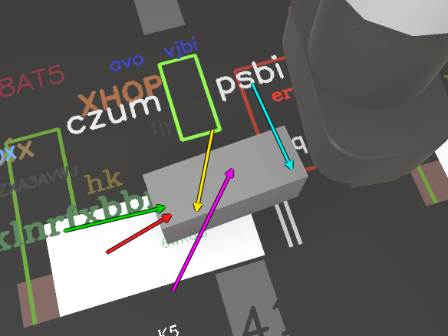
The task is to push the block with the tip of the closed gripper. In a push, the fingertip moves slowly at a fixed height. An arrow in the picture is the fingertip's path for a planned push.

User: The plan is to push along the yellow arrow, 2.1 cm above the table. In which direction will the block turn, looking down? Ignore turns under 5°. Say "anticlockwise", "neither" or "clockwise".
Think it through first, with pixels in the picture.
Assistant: The push goes from [212, 130] to [196, 209].
In the picture, it goes mostly down.
The center of mass is at [224, 186].
The push's line passes left of the center of mass.
Pushing down, left of the center of mass, turns it counterclockwise.
Answer: anticlockwise
